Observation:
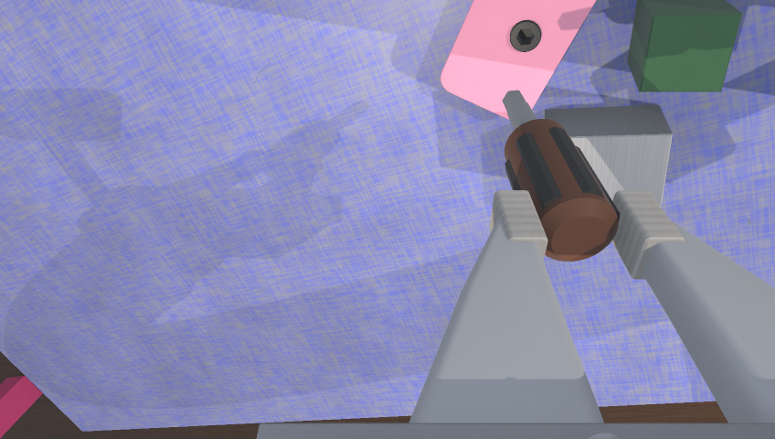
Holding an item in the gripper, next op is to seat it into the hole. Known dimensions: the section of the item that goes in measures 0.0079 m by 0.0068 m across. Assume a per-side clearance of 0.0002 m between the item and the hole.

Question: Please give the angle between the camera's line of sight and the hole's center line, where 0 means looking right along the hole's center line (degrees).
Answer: 15°

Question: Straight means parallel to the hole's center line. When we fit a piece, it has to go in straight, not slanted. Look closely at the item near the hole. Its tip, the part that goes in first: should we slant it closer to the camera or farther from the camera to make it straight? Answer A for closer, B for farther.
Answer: B

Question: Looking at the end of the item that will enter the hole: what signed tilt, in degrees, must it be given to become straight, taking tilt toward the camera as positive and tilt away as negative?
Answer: -2°

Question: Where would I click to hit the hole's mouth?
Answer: (525, 36)

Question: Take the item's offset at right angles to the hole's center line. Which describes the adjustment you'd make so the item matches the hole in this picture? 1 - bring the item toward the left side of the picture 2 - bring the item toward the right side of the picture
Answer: 2

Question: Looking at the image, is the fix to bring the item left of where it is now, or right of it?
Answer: The fix is to bring it right.

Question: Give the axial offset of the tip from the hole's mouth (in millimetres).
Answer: 68.2 mm

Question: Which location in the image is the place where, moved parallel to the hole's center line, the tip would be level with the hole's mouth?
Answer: (520, 44)

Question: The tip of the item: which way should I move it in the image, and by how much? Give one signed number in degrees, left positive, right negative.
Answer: -14°

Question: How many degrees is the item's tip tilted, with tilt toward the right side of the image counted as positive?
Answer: -14°

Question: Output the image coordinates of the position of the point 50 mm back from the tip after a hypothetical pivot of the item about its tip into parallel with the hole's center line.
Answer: (503, 164)

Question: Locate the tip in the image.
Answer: (512, 98)

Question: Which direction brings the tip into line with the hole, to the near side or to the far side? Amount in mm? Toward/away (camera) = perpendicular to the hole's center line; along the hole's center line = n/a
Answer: near side, 3.6 mm

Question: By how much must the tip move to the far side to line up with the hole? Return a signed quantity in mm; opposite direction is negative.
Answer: -3.6

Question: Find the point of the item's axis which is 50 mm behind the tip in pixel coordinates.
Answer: (547, 171)

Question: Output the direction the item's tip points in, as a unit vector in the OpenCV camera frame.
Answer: [0.00, -0.59, 0.81]
